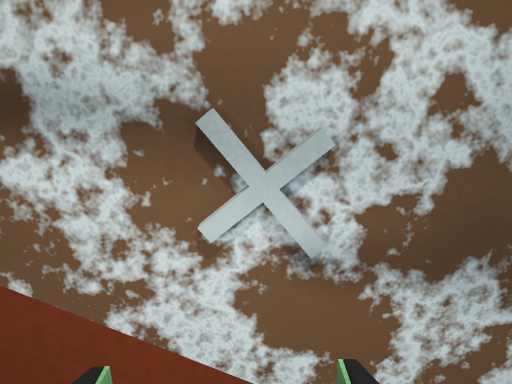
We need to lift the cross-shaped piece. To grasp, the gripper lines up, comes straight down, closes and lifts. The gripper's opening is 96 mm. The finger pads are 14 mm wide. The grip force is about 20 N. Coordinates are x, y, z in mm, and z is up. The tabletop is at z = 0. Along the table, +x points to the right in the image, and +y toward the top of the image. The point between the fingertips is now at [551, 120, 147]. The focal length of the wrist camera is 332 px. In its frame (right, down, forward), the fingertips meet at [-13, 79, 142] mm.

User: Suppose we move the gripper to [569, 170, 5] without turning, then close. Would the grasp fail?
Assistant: No.

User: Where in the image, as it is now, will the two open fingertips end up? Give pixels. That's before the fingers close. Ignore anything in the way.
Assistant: [199, 186] and [319, 183]
